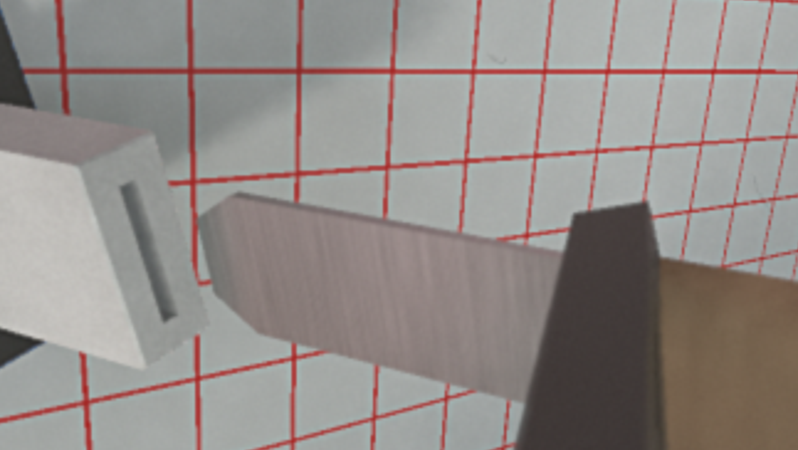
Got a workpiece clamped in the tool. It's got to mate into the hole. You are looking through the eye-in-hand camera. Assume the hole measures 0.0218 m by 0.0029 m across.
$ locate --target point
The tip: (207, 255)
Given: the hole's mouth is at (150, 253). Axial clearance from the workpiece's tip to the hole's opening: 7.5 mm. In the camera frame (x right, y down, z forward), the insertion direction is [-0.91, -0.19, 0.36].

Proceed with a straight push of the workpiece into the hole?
Not yet. Tilt the workpiece's tail end 2.5° to the far side, pivoting on its tip. Turn it 4.0° counterclockwise, as seen from its tail end. Move the workpiece 1.6 mm toward the bottom of the picture and 2.8 mm to the near side. Then slide it straight in.
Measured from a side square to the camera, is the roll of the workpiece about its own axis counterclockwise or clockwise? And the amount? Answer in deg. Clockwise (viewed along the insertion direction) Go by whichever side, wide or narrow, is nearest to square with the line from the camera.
32.4° counterclockwise
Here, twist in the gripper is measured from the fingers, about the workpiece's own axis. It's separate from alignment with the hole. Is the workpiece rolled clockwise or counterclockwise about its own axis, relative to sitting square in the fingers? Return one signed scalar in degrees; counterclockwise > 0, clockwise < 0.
-14.4
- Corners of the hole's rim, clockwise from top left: (118, 186), (136, 178), (178, 314), (163, 324)
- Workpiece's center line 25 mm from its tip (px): (344, 286)
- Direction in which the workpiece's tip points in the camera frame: [-0.90, -0.18, 0.40]
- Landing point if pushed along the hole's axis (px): (168, 246)
